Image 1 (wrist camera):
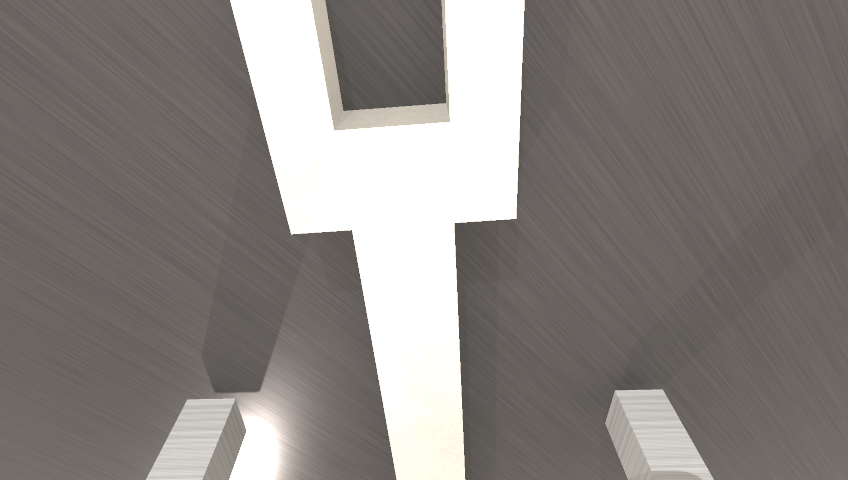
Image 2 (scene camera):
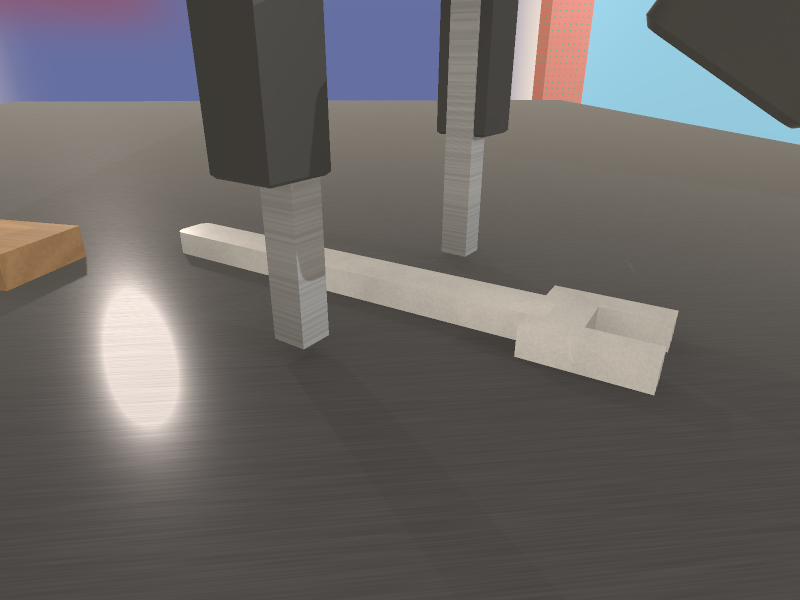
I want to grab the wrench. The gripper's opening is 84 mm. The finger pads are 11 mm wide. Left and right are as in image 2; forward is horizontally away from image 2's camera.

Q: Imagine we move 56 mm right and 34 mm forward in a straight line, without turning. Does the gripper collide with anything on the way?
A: Yes
